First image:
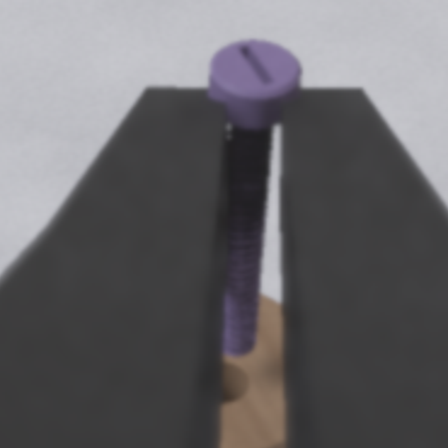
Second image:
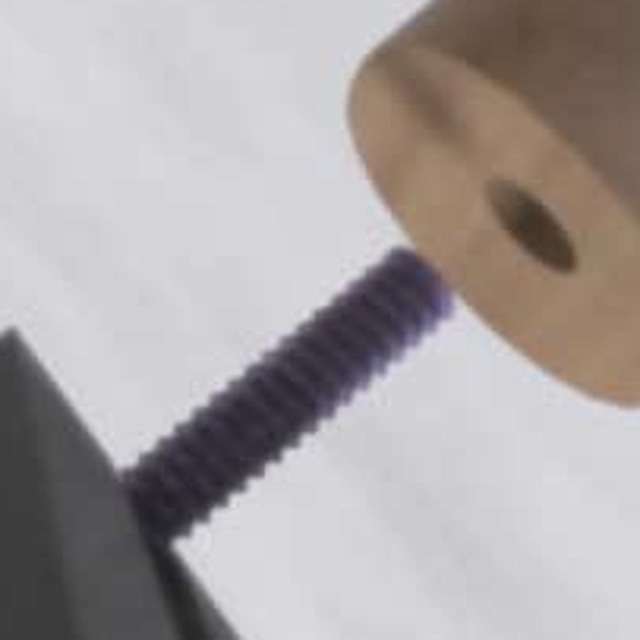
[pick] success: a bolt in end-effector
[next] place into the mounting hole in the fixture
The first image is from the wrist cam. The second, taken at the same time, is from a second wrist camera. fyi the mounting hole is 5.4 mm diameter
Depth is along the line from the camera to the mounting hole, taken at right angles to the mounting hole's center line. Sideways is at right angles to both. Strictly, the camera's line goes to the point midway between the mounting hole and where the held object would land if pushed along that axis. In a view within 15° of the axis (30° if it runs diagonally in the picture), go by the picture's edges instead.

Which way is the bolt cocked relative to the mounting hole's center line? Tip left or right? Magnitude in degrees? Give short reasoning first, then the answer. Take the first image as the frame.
Tip at [235, 342]
30 mm back along its center line: [253, 93]
If it were straight, that would be at [233, 88]
The difference has a component of 19.9 px right
At about 12.11 px/mm, that's 19.9 / 12.11 = 1.6 mm
Its rear end leans asin(1.6 / 30) = 3° that way, so its tip points left
=> Left, 3 deg
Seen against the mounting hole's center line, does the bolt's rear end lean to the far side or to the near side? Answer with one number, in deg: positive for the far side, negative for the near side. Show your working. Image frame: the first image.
If it were straight, the bolt would be seen about 44° from end-on
It's seen about 43° from end-on
Its rear end leans 44 - 43 = 1° to the near side, so its tip points to the far side
=> -1
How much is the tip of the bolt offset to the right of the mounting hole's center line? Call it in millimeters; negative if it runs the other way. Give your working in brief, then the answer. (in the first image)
Tip at [235, 342], mounting hole at [221, 382]
Gap along the axis ≈ 5.4 mm
Pushed straight in, it lands at [235, 382]
Its miss has a component of 14.2 px right
Scale that way ≈ 10.53 px/mm
Offset = 14.2 / 10.53 = 1.3 mm
=> 1.3
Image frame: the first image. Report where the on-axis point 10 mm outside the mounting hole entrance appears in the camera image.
[220, 307]
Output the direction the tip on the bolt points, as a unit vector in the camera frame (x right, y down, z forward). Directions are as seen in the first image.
[-0.03, 0.77, 0.63]
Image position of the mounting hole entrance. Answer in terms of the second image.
[530, 225]
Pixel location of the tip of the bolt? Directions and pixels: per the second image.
[425, 279]
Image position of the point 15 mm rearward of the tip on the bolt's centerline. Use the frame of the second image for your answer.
[159, 499]
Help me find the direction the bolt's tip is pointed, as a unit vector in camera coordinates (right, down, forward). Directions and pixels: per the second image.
[0.78, -0.53, 0.34]
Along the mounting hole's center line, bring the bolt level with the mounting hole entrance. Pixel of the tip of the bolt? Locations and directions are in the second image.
[512, 200]
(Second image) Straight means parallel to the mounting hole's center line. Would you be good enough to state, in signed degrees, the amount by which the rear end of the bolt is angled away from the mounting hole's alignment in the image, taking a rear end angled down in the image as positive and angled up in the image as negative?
-2°
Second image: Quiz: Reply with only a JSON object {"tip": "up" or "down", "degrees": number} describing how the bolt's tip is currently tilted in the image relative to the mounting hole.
{"tip": "down", "degrees": 2}
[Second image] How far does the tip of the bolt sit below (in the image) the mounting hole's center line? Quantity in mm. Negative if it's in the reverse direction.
-1.2
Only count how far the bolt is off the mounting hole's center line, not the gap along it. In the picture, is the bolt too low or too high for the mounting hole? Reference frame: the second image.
It's too high in the picture.
